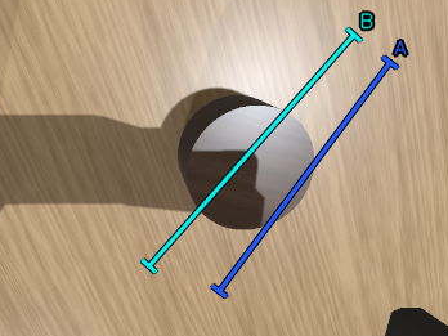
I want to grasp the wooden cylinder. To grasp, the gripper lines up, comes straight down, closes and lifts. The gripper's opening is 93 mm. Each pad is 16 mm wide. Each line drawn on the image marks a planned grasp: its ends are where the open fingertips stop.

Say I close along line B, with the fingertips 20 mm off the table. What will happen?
It's held firmly, and lifts cleanly.
